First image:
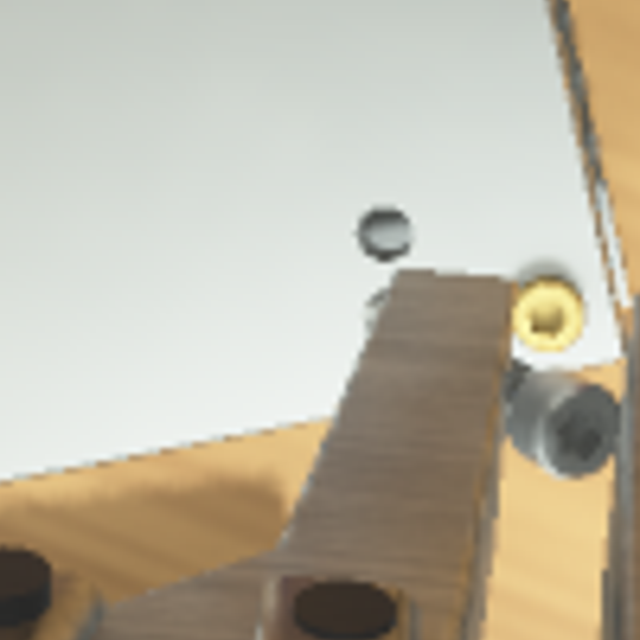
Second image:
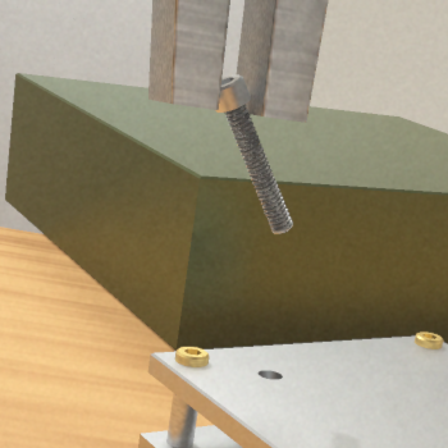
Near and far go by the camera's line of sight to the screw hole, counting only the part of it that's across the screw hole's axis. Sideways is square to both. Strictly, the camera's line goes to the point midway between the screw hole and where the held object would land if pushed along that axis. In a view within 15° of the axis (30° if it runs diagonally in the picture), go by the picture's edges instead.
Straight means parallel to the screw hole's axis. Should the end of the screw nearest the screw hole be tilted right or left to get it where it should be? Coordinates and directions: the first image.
right
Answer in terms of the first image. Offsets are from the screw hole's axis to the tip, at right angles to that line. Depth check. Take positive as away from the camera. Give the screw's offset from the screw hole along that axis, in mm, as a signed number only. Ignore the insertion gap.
-2.6
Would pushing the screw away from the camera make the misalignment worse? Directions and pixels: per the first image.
No
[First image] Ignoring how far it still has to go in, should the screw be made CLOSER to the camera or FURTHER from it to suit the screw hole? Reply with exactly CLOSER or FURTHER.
FURTHER
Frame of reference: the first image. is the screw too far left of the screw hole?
no
